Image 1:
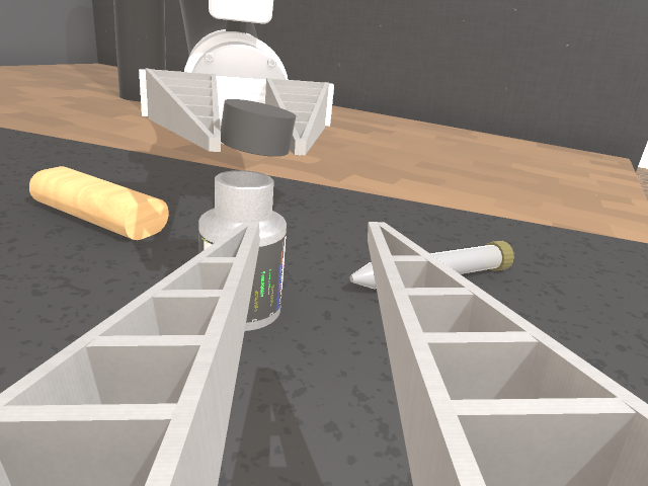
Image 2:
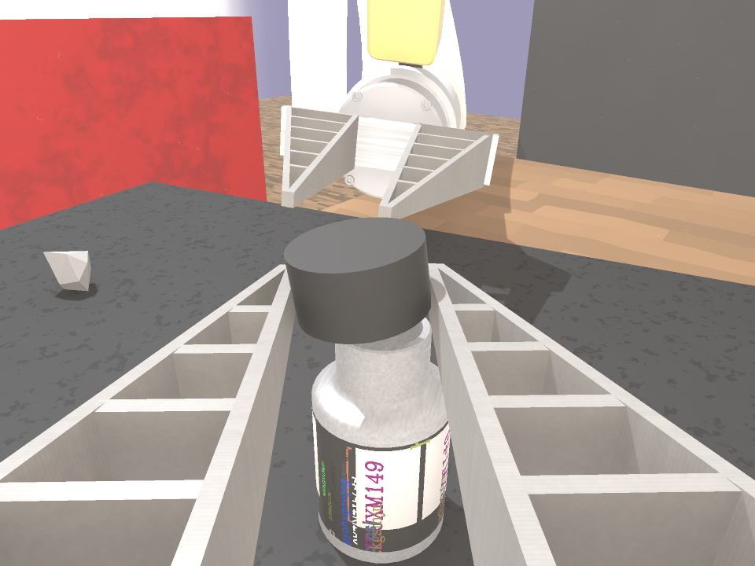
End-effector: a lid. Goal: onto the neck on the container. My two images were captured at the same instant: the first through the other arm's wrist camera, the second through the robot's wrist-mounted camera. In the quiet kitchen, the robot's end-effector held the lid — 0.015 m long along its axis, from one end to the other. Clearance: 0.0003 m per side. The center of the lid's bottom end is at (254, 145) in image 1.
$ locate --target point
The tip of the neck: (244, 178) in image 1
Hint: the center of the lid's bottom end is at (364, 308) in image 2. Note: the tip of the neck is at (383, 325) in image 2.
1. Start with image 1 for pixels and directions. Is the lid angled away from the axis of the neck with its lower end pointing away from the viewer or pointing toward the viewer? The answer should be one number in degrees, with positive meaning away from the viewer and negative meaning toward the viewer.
-1
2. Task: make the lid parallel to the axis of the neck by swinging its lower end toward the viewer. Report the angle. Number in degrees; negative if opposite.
-1
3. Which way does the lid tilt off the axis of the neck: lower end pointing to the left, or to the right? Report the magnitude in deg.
Left, 7°
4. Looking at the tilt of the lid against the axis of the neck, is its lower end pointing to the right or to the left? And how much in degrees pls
Left, 7°
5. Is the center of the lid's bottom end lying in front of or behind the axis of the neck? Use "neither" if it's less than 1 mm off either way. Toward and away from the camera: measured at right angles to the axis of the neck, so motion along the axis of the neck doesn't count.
Behind
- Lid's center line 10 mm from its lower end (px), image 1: (258, 120)
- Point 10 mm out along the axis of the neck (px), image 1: (245, 152)
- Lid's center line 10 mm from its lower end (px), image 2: (357, 264)
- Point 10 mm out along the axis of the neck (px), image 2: (383, 286)
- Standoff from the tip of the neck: 10 mm
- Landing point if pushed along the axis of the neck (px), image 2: (364, 350)
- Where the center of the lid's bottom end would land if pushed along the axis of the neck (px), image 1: (253, 170)
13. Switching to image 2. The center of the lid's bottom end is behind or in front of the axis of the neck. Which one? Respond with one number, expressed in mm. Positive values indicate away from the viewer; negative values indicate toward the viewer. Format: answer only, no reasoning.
-11
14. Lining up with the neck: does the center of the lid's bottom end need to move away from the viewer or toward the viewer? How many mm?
Away, 11 mm
